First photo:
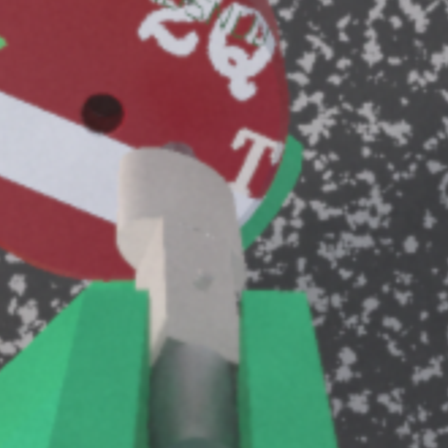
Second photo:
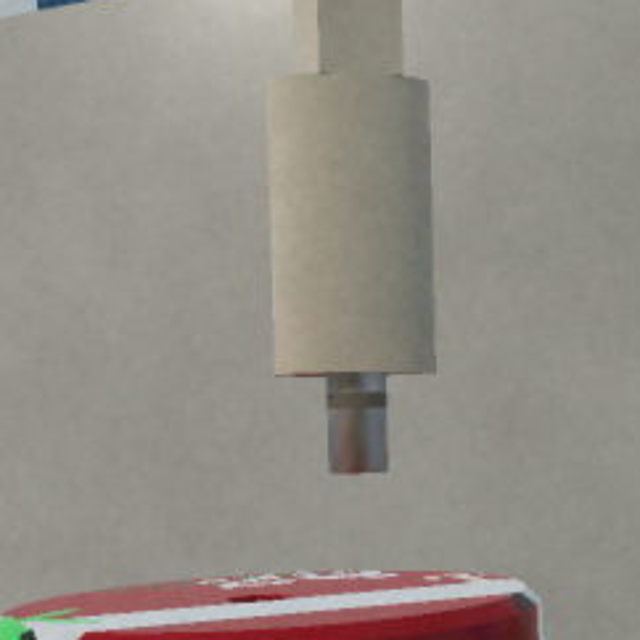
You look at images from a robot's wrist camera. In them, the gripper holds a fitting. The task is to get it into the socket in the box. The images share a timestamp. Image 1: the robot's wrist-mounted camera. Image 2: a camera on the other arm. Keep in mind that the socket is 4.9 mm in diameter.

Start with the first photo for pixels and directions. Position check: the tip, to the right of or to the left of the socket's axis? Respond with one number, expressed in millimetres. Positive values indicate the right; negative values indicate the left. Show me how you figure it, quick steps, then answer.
Tip at (175, 161), socket at (102, 114)
Gap along the axis ≈ 9.0 mm
Pushed straight in, it lands at (176, 137)
Its miss has a component of 76.2 px to the right
Scale that way ≈ 8.63 px/mm
Offset = 76.2 / 8.63 = 8.8 mm
=> 8.8
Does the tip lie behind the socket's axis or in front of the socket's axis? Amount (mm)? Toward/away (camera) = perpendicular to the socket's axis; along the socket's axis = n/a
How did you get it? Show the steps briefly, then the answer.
The first photo: tip at (175, 161), socket at (102, 114)
The second photo: tip at (358, 473), socket at (259, 598)
Let g be the gap along the axis, d the offset away from the first photo's camera, and s the offset to the right in the first photo
s ≈ 8.8 mm
In the first photo it looks 3.5 mm out along the axis: 0.28 g + 0.96 d - 0.07 s = 3.5
In the second photo it looks 9.3 mm out along the axis: 0.99 g - 0.09 d + 0.05 s = 9.3
Solving: g = 9.1 mm, d = 1.6 mm
=> 1.6 mm behind
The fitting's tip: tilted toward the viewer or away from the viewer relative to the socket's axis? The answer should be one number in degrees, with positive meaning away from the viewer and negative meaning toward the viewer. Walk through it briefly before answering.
If it were straight, the fitting would be seen about 18° from end-on
It's seen about 18° from end-on
Its tail end leans 18 - 18 = 0°
=> 0
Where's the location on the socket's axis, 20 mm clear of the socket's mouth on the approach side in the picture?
(92, 167)
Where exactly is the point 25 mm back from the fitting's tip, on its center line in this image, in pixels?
(180, 238)
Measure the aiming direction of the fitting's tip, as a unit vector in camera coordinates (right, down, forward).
[-0.05, -0.27, 0.96]
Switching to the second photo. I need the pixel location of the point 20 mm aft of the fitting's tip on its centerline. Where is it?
(352, 215)
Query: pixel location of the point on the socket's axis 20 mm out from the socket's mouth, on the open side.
(244, 336)
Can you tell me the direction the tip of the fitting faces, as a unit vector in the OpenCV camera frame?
[0.03, 1.00, 0.06]
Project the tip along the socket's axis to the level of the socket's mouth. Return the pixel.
(364, 587)
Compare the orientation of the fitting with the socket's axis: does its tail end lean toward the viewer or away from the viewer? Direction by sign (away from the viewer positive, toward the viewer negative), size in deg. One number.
1
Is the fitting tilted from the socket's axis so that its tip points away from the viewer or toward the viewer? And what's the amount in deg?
1° toward
